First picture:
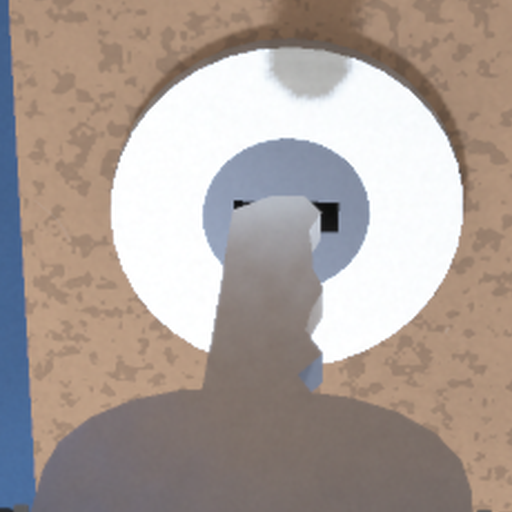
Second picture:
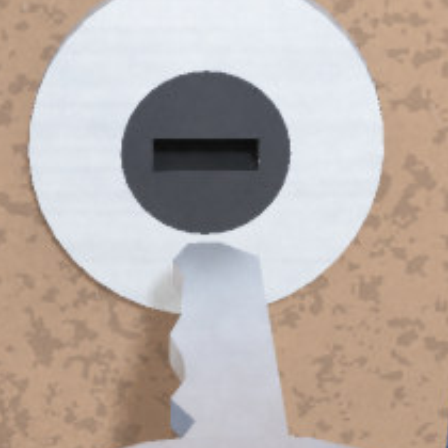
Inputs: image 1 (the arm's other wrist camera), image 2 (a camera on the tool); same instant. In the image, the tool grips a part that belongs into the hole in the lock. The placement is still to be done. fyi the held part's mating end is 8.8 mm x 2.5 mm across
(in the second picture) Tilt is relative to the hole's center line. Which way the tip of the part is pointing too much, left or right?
It points too much to the left.

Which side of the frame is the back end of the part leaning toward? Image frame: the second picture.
Right

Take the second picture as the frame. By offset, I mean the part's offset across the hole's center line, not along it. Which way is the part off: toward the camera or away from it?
Away from the camera, 5 mm.

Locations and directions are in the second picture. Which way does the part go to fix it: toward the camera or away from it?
Toward the camera, 5 mm.
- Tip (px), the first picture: (288, 209)
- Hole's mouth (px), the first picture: (285, 216)
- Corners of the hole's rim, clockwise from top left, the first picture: (233, 200), (339, 202), (337, 232), (232, 230)
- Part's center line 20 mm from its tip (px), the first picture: (274, 327)
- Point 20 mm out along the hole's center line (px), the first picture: (285, 330)
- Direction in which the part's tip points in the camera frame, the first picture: [0.12, -0.59, 0.80]
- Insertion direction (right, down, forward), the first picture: [0.06, -0.60, 0.80]
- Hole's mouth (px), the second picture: (205, 154)
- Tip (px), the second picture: (204, 256)
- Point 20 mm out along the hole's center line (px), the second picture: (205, 254)
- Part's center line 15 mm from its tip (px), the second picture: (213, 341)
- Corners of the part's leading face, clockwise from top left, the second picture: (188, 242), (219, 242), (219, 269), (188, 269)
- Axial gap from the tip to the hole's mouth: 9 mm
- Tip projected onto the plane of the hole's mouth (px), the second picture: (204, 210)
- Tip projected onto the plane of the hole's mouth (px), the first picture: (288, 161)
